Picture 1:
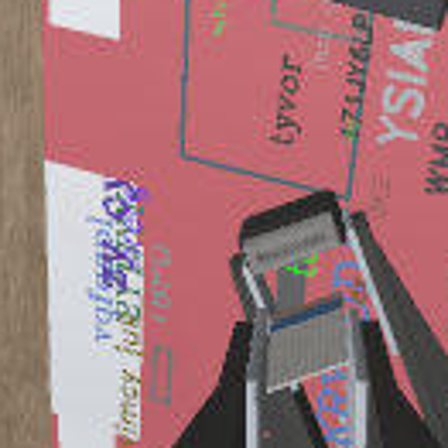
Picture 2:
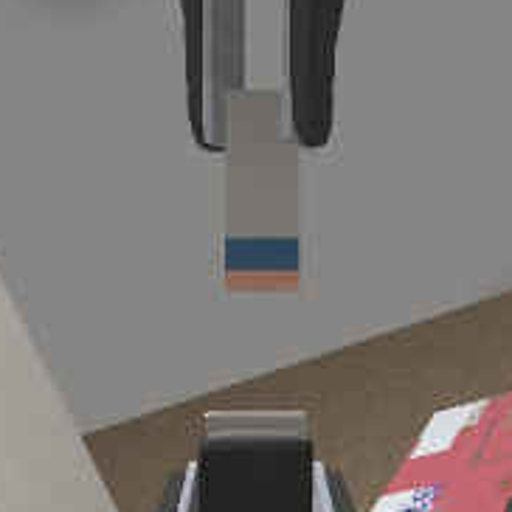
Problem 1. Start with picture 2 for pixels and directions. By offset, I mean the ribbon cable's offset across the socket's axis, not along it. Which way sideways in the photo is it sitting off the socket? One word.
right
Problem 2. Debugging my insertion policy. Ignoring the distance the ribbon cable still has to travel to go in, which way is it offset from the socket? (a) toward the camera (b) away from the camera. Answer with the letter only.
a
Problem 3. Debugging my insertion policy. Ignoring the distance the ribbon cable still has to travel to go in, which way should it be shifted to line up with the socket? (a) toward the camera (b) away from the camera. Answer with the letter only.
b
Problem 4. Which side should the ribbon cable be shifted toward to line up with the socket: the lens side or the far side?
the far side
